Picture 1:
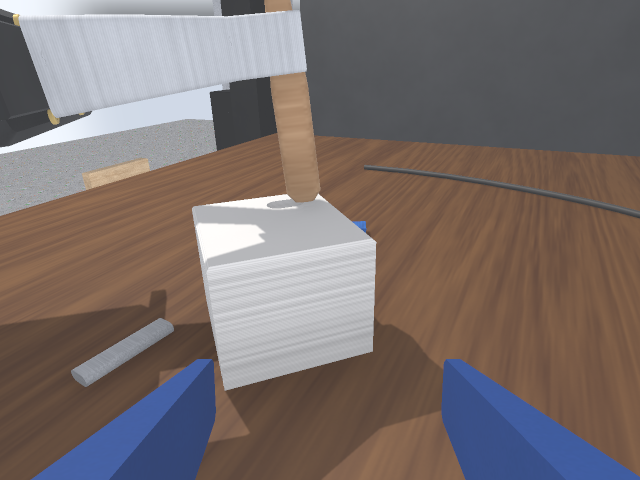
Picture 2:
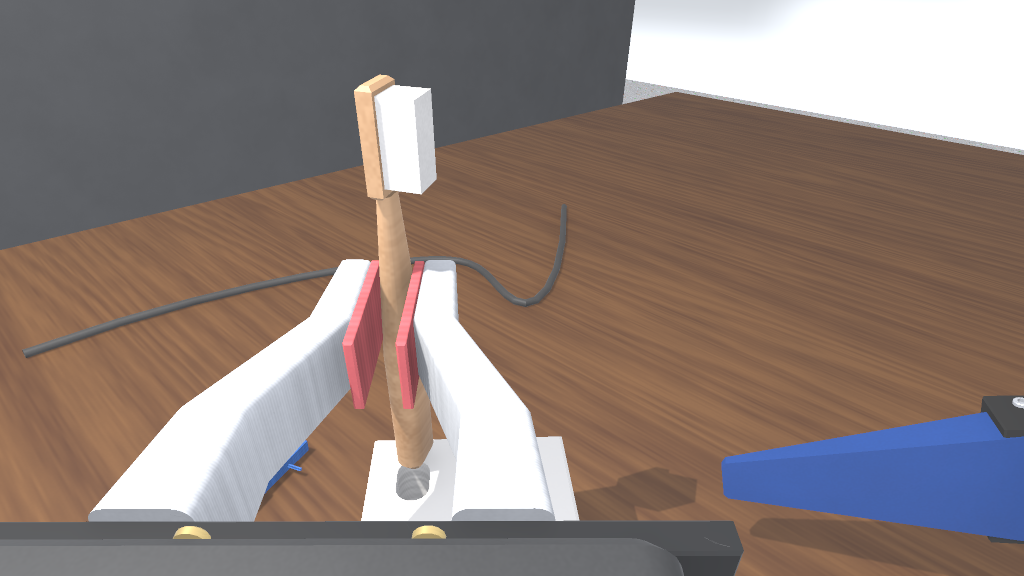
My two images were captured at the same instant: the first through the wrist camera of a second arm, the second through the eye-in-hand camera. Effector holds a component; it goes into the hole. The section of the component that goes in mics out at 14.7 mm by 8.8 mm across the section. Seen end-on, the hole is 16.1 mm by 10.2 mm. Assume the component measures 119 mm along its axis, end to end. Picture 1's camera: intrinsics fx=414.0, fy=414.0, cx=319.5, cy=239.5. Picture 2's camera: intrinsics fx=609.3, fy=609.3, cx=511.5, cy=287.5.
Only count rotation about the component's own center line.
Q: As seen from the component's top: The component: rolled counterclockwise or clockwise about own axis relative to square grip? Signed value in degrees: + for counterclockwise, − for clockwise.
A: -17
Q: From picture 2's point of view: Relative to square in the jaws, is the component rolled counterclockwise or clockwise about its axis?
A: Clockwise
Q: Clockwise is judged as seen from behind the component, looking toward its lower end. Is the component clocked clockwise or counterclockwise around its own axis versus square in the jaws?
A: Clockwise
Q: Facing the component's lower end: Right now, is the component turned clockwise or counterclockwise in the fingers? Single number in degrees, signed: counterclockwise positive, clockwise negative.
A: 17
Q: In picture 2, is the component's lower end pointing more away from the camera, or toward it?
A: Away
